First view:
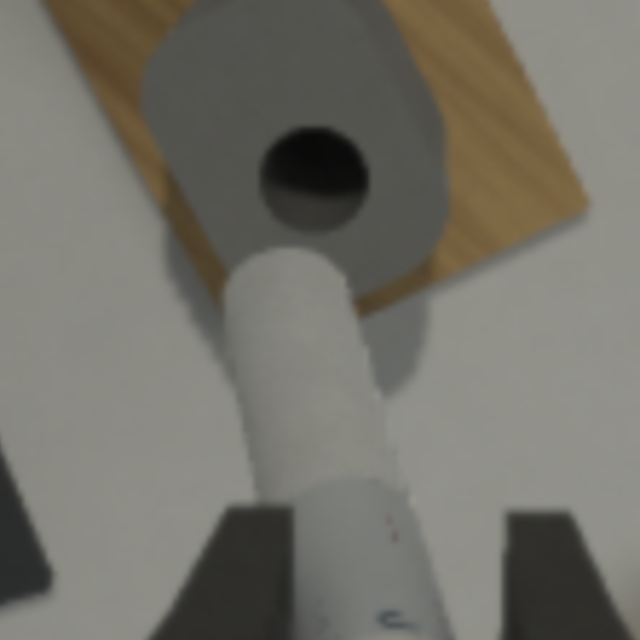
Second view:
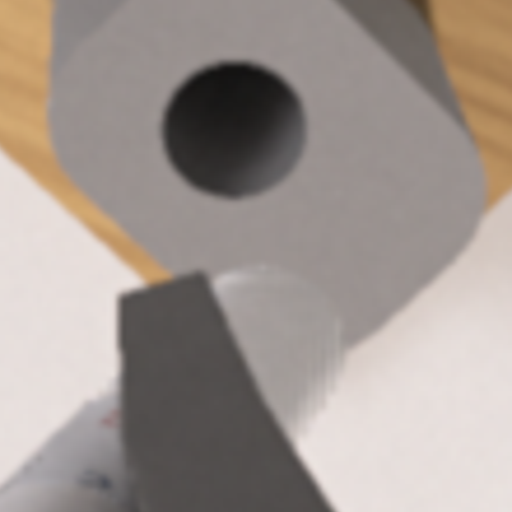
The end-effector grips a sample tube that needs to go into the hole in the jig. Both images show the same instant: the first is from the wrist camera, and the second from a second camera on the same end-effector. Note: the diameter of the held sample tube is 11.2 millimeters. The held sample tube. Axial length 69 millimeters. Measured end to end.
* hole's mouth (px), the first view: (313, 180)
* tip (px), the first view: (283, 298)
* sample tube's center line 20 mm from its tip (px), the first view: (314, 427)
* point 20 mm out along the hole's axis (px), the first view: (301, 227)
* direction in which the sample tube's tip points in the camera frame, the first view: [-0.24, -0.57, 0.79]
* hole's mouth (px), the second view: (234, 130)
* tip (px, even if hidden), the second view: (265, 345)
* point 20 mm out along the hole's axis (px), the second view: (247, 217)
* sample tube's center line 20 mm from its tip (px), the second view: (200, 422)
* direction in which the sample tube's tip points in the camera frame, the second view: [0.18, -0.19, 0.96]
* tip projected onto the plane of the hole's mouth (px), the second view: (234, 130)
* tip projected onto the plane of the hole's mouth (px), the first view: (313, 179)
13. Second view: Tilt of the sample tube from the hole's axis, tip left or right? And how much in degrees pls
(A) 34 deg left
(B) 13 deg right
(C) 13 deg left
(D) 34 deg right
B
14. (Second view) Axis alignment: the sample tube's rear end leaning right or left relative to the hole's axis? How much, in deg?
left, 13 deg
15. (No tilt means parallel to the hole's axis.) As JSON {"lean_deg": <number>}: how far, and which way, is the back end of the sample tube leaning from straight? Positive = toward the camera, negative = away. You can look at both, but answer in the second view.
{"lean_deg": 12}
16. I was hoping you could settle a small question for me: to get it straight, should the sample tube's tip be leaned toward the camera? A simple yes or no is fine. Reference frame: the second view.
Yes
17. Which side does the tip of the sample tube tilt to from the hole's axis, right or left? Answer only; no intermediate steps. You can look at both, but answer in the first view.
left
